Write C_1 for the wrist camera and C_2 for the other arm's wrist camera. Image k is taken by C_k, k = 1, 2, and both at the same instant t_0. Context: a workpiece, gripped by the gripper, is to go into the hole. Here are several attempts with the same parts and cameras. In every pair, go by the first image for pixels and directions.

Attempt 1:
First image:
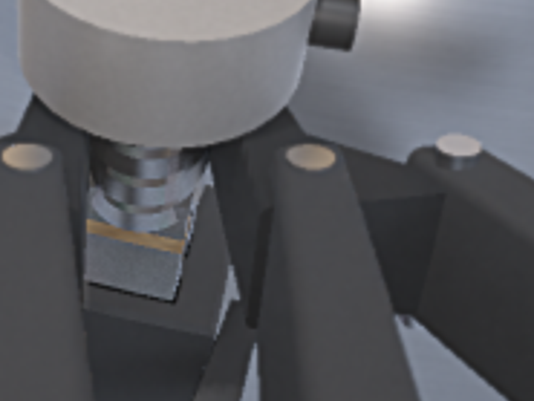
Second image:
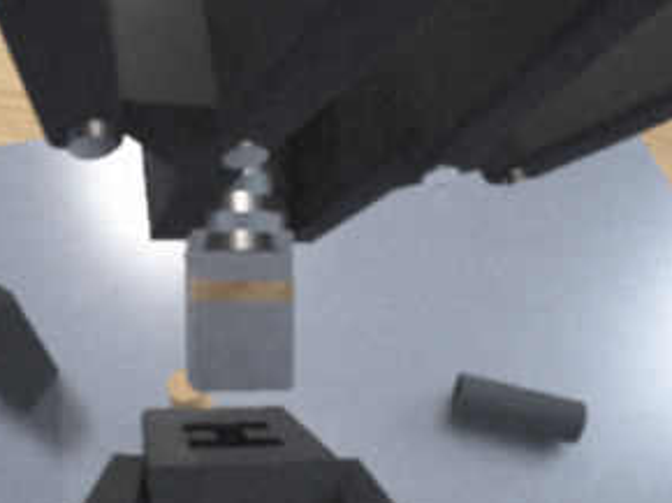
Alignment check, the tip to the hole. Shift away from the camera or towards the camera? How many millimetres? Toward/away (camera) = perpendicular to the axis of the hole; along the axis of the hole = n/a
Away, 4.9 mm
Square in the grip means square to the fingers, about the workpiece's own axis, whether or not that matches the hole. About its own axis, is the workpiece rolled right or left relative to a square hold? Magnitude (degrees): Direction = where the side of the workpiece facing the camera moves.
Left, 15°
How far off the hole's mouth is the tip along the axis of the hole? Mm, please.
8.8 mm

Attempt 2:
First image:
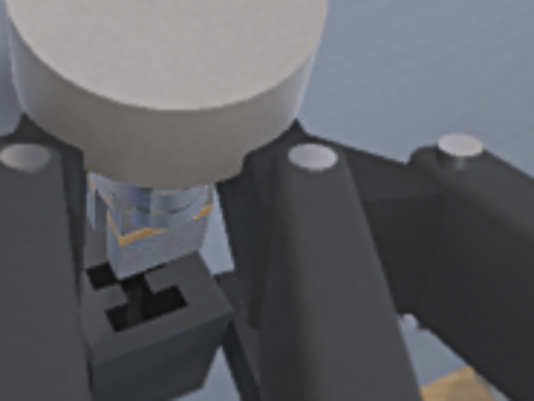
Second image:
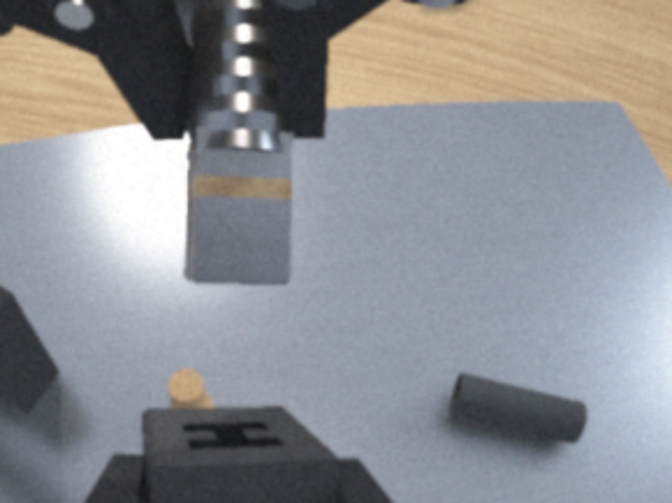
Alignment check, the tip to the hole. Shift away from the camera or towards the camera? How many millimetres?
Away, 0.1 mm
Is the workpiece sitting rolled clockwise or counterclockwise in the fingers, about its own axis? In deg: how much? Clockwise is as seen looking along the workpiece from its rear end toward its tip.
Counterclockwise, 23°
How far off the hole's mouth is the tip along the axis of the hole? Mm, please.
23.9 mm

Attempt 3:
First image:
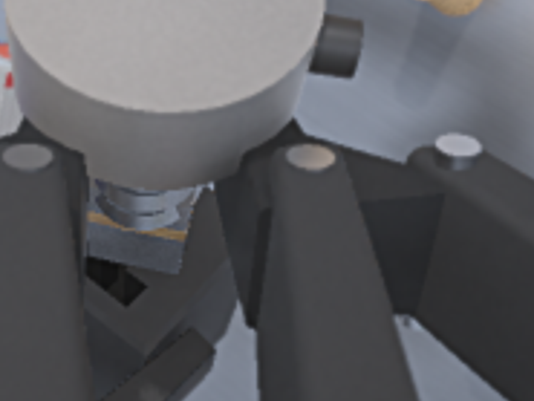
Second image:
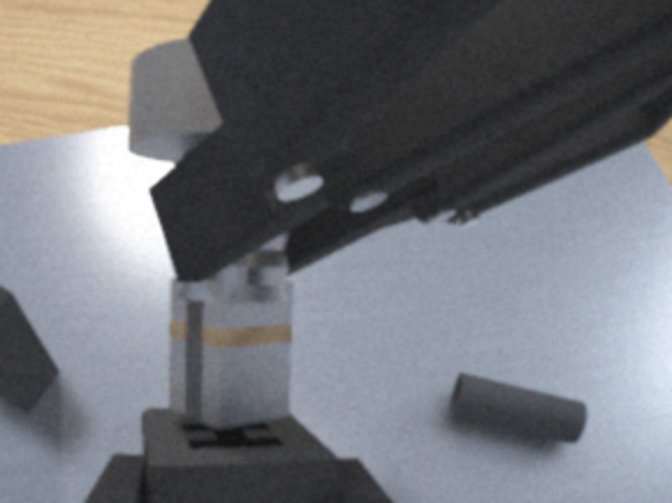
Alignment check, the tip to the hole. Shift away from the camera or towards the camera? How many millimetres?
Towards, 3.1 mm
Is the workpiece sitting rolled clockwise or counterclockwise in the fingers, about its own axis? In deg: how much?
Clockwise, 14°
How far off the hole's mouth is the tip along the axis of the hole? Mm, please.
2.1 mm

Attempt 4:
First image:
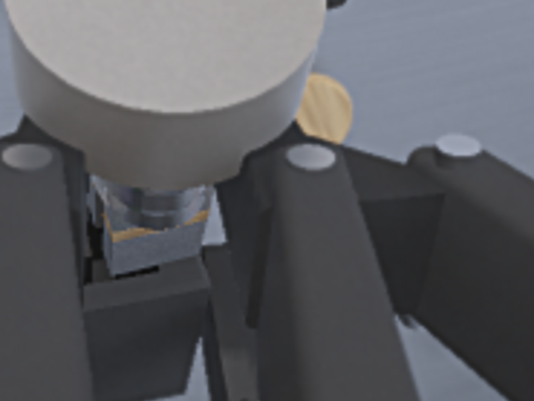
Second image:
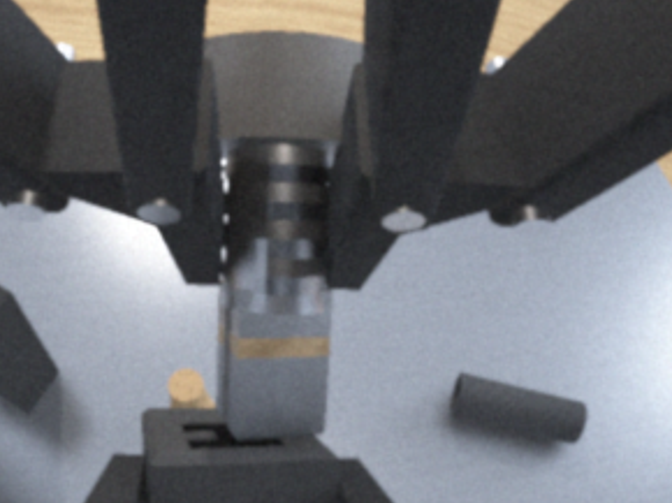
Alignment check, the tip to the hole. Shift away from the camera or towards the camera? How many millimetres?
Towards, 1.7 mm
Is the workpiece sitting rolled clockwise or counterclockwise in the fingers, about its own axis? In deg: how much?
Counterclockwise, 16°
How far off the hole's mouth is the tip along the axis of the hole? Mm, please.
1.5 mm
